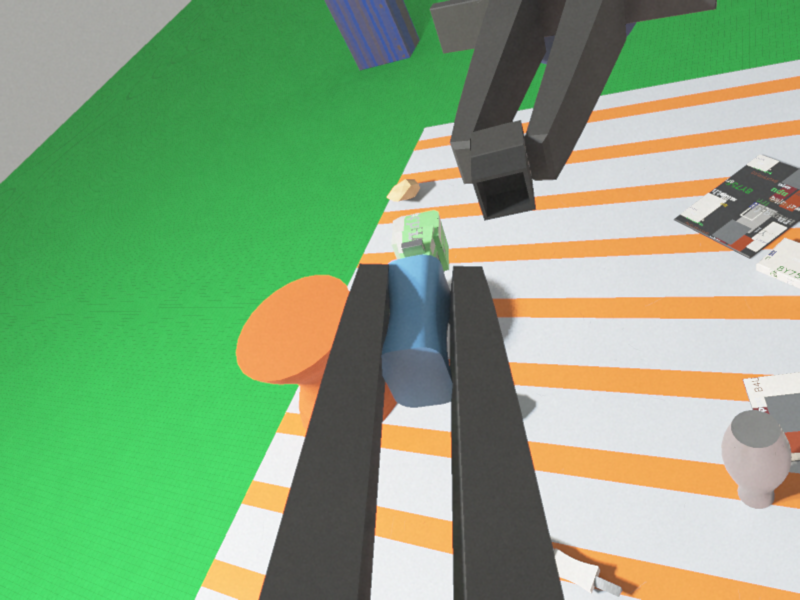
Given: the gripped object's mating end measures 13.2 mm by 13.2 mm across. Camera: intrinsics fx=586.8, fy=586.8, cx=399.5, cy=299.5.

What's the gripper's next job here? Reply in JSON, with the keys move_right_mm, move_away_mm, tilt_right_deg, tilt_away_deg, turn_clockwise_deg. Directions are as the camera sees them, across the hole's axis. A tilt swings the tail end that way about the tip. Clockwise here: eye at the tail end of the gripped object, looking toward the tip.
{"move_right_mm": 24.8, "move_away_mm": 2.0, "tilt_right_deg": -2, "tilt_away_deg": 2, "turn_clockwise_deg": -3}
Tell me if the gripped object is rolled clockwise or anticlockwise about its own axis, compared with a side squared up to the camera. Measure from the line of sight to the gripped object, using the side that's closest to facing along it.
Anticlockwise
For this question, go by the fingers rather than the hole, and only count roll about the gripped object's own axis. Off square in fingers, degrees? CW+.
-16.0°
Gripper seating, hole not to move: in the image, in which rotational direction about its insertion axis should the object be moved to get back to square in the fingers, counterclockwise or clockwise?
Clockwise
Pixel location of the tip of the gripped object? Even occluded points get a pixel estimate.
(421, 226)
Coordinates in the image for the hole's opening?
(504, 195)
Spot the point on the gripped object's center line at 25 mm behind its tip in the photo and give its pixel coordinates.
(420, 285)
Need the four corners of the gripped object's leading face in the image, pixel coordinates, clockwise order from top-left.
(401, 216), (433, 209), (441, 235), (410, 241)
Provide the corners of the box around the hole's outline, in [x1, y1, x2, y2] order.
[476, 171, 531, 217]
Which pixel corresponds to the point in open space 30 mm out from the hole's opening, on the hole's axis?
(508, 263)
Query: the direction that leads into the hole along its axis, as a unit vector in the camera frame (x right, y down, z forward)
[0.08, -0.75, 0.66]
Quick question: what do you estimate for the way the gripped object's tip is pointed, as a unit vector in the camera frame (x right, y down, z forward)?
[0.04, -0.72, 0.69]
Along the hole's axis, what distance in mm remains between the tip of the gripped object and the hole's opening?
16 mm
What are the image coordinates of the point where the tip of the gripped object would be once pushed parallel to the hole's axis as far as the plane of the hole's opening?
(424, 191)
